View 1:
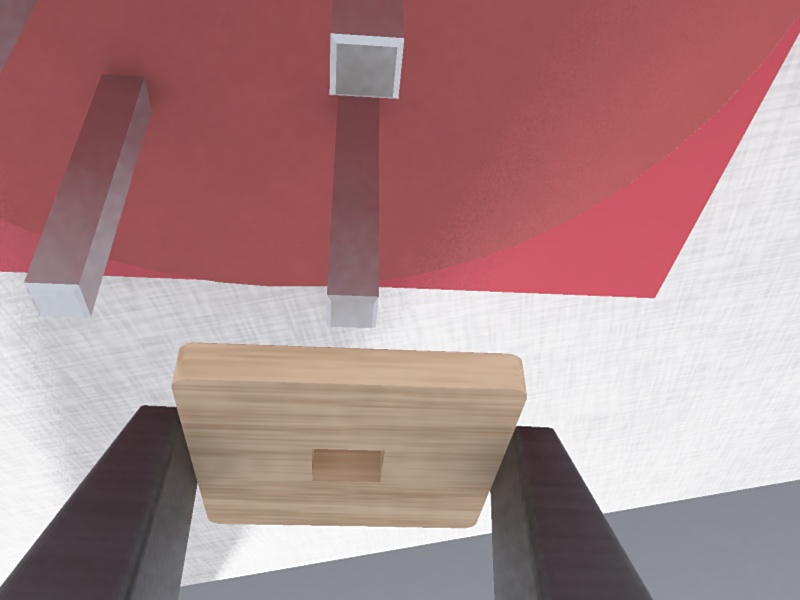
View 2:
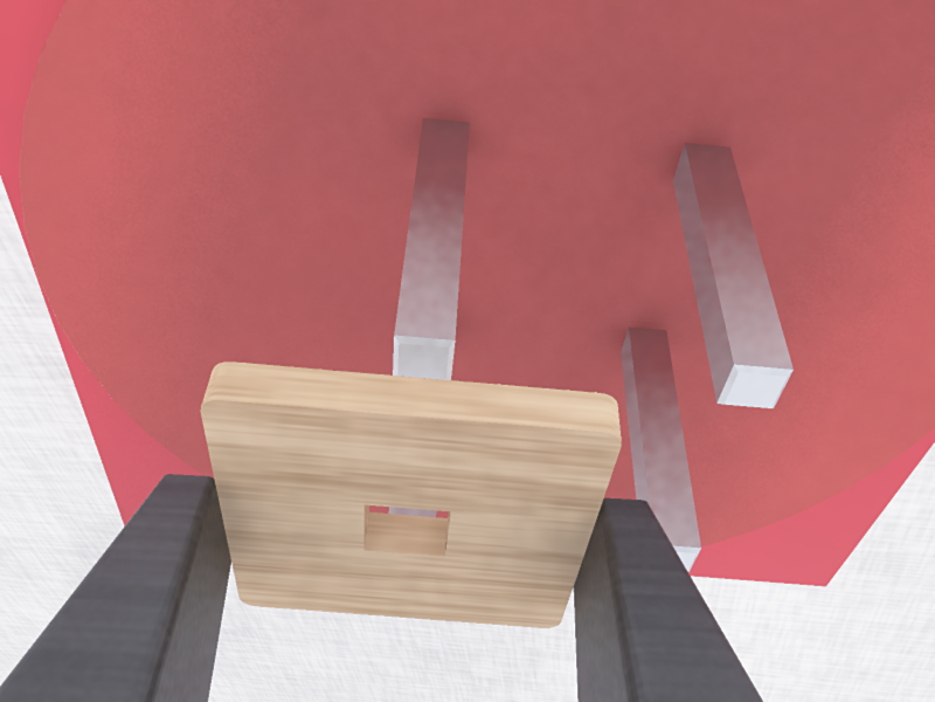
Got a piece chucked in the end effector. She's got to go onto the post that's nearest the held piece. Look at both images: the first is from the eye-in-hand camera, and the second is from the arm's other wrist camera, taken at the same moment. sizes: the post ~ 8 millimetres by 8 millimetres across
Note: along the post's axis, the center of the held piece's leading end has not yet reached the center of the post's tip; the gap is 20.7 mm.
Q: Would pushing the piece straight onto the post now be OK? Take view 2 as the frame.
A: Yes. It's lined up and straight, so guide it straight on.
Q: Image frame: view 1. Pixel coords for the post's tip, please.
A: (351, 315)
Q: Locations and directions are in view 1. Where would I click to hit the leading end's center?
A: (348, 431)
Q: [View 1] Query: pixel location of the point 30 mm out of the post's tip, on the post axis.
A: (346, 494)
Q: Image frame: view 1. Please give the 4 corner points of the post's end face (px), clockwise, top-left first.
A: (331, 301), (374, 302), (371, 328), (330, 326)
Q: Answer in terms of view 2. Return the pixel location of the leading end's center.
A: (409, 492)
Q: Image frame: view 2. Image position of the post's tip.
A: (422, 362)
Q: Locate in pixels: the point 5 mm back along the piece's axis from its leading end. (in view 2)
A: (406, 529)
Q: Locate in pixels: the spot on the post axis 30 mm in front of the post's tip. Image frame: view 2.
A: (403, 562)
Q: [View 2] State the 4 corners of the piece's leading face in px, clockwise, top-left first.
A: (210, 358), (621, 392), (557, 592), (248, 569)
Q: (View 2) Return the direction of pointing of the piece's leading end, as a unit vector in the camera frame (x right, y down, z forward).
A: [0.04, -0.73, 0.69]
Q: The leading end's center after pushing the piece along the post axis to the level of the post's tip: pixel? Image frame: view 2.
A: (422, 363)
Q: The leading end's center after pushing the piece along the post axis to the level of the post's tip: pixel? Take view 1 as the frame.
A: (352, 314)
